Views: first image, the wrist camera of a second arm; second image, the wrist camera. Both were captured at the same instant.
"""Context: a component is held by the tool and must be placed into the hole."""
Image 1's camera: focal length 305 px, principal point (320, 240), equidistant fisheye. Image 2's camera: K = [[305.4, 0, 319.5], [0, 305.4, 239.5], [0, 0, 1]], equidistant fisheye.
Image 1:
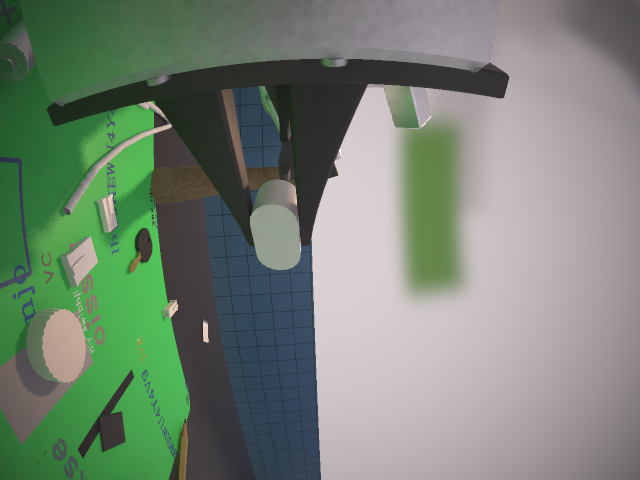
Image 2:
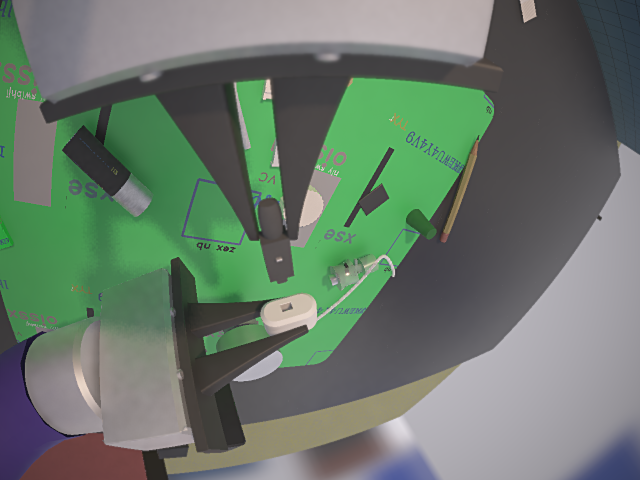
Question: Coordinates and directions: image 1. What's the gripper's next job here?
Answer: It's lined up and straight, so guide it straight in.

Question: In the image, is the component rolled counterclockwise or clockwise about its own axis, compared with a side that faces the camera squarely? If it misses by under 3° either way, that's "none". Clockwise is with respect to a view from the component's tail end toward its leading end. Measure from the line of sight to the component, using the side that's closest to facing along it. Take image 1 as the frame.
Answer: Clockwise

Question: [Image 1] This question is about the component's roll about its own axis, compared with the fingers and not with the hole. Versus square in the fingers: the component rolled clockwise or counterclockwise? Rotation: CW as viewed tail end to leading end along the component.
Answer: Counterclockwise
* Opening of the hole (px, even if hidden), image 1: (279, 208)
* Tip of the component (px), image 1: (285, 177)
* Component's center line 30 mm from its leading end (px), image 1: (291, 147)
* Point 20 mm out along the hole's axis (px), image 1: (284, 180)
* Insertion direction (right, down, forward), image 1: [0.00, 0.66, -0.75]
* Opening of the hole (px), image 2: (286, 306)
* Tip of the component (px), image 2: (281, 281)
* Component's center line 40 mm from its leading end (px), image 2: (269, 210)
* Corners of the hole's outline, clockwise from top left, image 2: (280, 304), (290, 302), (292, 308), (282, 311)
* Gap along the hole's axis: 22 mm
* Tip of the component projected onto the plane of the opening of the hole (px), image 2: (286, 306)
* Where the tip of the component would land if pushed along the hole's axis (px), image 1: (279, 209)
